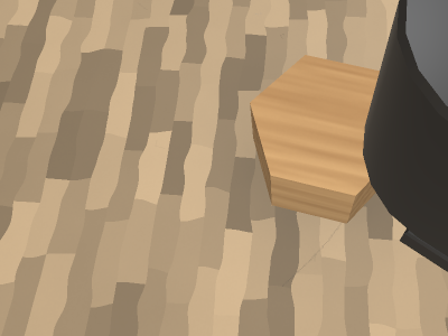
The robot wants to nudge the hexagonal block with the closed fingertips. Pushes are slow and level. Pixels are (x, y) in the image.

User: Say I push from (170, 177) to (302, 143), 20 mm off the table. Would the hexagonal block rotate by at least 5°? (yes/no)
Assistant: no

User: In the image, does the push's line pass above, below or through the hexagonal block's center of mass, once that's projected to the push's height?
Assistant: Through it

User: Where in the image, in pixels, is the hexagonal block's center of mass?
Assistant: (325, 138)
